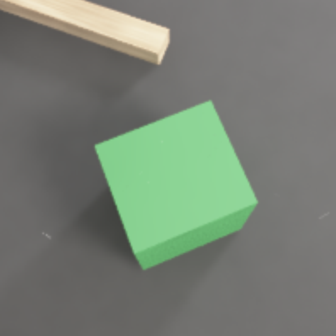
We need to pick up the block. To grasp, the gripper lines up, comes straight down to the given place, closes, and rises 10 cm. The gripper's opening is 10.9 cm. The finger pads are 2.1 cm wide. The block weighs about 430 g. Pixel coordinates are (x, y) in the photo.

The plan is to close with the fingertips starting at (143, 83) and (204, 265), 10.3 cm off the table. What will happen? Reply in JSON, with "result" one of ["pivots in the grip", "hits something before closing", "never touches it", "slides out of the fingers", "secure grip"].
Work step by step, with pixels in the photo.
Way in: clear.
Between the pads: nothing. They close 0.4 cm short of it.
Answer: {"result": "never touches it"}
